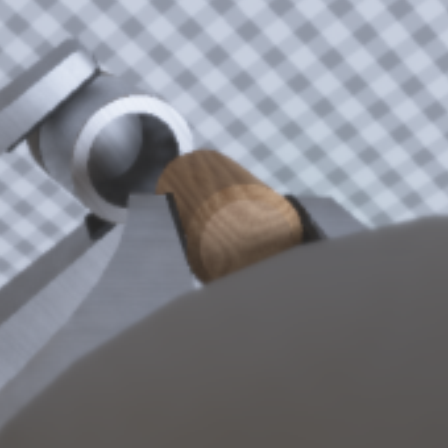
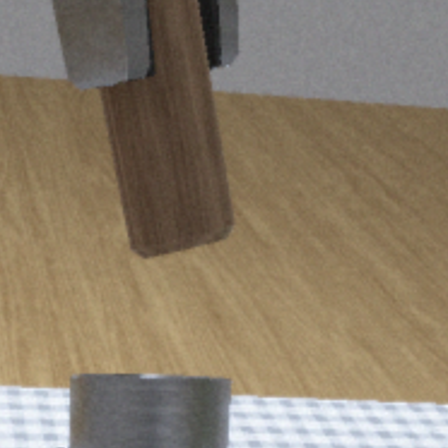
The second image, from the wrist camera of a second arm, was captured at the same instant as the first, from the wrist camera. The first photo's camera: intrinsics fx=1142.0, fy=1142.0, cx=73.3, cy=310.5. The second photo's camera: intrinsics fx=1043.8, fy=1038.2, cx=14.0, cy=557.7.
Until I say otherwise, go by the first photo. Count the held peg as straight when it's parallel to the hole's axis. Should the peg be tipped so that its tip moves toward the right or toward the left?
Its tip should move toward the left.
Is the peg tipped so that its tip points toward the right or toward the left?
Its tip points toward the right.
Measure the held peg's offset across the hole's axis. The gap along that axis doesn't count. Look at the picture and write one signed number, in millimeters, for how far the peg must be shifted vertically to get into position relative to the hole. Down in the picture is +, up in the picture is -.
-2.1 mm
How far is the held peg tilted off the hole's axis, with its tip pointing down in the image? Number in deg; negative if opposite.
6
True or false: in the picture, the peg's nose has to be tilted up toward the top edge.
True
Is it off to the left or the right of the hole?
right
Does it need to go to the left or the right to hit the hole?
left
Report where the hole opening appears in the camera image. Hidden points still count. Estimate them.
(134, 160)
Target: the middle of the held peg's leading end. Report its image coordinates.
(200, 195)
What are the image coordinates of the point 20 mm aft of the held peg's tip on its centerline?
(217, 213)
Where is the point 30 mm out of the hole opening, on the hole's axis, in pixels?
(191, 198)
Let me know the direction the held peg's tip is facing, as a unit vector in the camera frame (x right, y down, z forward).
[-0.03, -0.25, 0.97]
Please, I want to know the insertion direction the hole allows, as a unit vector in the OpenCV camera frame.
[-0.30, -0.34, 0.89]
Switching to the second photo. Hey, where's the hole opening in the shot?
(150, 377)
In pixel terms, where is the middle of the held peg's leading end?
(184, 249)
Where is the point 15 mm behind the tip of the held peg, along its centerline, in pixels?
(168, 158)
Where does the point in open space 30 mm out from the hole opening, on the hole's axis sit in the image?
(158, 195)
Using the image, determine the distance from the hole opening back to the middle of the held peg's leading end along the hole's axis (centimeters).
2.18
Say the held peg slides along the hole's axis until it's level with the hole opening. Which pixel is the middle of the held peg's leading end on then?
(178, 378)
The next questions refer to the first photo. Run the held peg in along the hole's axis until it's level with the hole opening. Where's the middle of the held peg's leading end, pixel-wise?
(159, 168)
